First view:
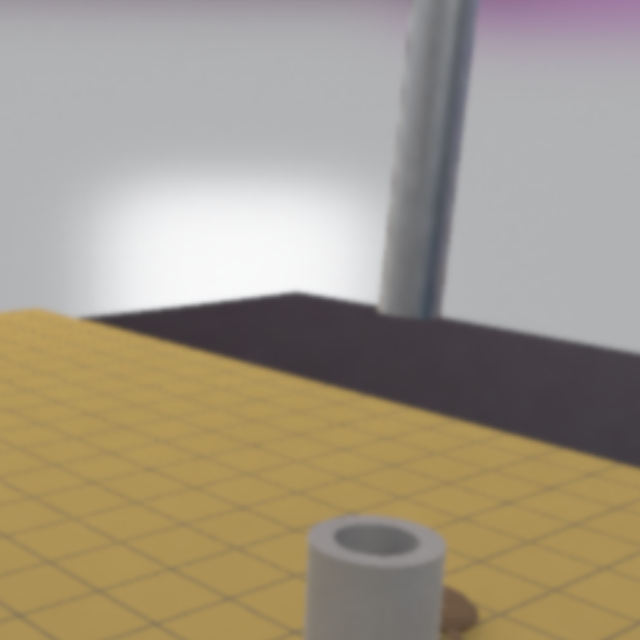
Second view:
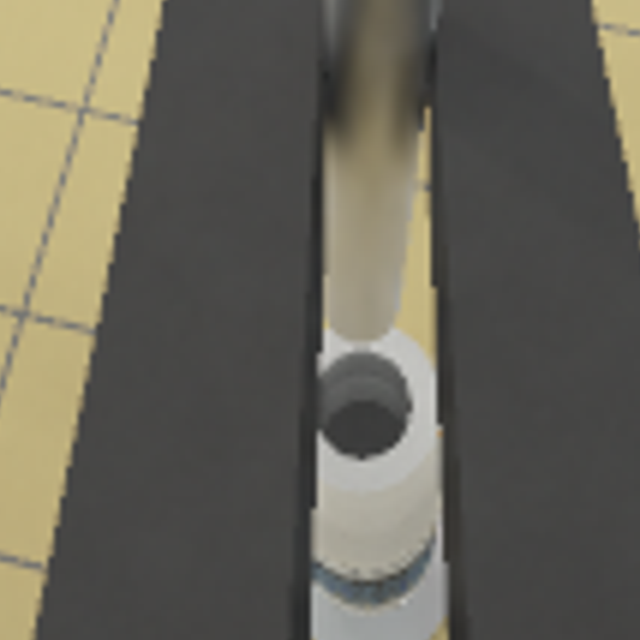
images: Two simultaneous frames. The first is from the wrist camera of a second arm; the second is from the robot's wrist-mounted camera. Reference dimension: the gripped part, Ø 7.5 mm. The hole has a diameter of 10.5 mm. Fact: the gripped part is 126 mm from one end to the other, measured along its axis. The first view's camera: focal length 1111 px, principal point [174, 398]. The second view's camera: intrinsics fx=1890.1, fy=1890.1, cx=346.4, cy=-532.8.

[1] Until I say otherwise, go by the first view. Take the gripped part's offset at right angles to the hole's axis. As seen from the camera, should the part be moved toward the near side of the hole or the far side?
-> near

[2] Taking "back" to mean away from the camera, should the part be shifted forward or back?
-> forward

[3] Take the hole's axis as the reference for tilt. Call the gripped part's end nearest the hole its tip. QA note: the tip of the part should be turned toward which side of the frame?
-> Right

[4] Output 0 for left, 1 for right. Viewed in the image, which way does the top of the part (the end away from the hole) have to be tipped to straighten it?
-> 0

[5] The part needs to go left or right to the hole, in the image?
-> Left

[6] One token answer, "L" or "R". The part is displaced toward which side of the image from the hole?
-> R

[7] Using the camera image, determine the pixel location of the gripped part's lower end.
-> [409, 312]

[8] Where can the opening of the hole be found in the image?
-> [376, 539]

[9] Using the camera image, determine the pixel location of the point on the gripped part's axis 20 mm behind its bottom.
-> [429, 140]

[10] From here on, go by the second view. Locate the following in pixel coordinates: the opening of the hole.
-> [362, 404]

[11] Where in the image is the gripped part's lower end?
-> [361, 302]

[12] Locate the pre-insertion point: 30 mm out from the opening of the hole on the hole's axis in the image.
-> [359, 347]

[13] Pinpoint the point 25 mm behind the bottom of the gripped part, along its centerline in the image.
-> [366, 222]

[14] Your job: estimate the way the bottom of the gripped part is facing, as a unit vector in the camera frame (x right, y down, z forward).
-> [-0.01, 0.62, 0.79]

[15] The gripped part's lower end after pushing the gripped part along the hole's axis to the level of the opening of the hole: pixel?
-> [363, 358]

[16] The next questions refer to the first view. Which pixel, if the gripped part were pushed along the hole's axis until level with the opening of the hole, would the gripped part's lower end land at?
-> [394, 529]
